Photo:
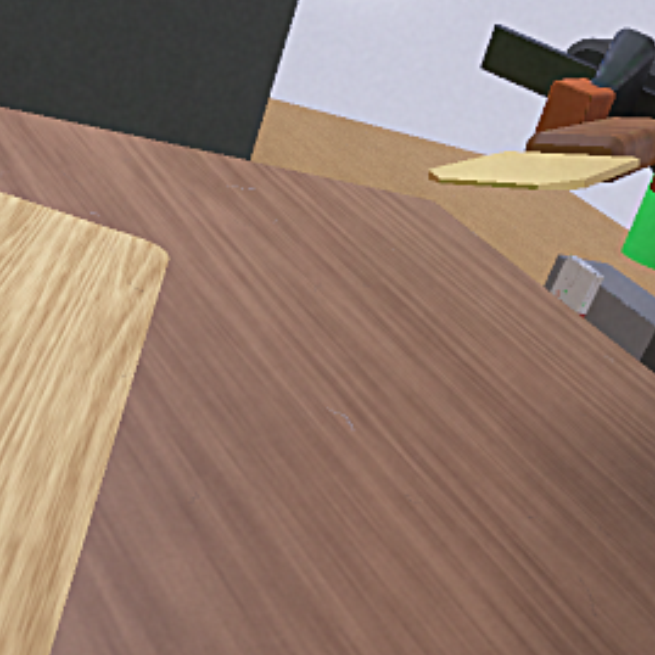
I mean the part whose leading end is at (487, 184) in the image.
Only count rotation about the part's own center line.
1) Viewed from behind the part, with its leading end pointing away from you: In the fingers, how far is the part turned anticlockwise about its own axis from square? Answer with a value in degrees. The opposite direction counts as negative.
-20
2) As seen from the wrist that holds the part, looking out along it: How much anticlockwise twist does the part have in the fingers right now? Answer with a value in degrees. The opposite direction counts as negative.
-20
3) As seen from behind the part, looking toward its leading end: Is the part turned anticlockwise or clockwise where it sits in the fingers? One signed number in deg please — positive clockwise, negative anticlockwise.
20
